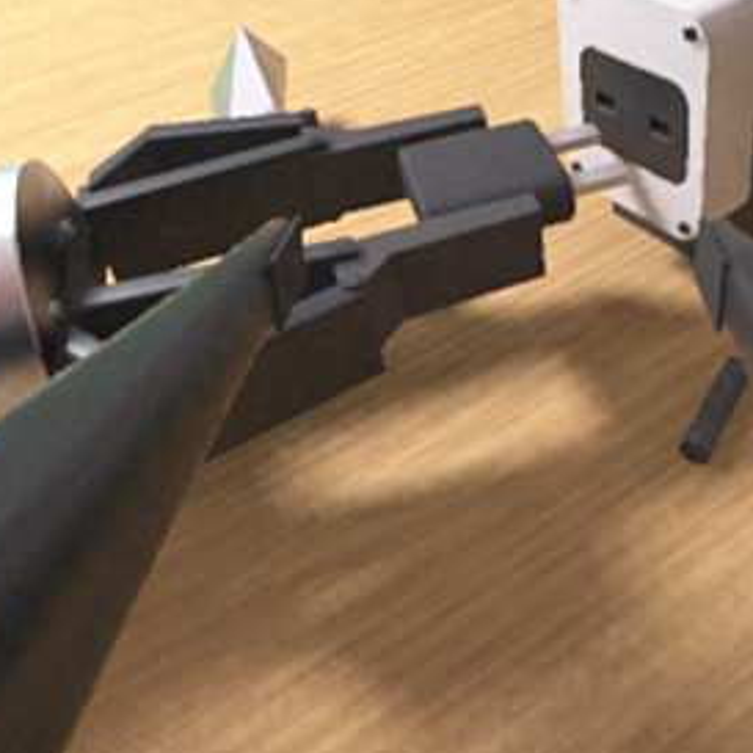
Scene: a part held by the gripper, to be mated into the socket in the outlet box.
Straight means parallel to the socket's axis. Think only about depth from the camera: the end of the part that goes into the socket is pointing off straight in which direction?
Toward the camera
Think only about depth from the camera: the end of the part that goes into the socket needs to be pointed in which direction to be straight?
Away from the camera
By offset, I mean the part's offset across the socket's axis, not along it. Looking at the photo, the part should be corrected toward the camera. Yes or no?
Yes
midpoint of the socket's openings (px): (631, 115)
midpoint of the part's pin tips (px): (611, 151)
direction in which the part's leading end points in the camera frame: [0.95, -0.24, 0.20]
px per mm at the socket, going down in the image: 3.4
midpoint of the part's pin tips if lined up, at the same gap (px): (612, 126)
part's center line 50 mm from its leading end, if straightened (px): (477, 227)
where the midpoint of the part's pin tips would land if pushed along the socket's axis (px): (630, 141)
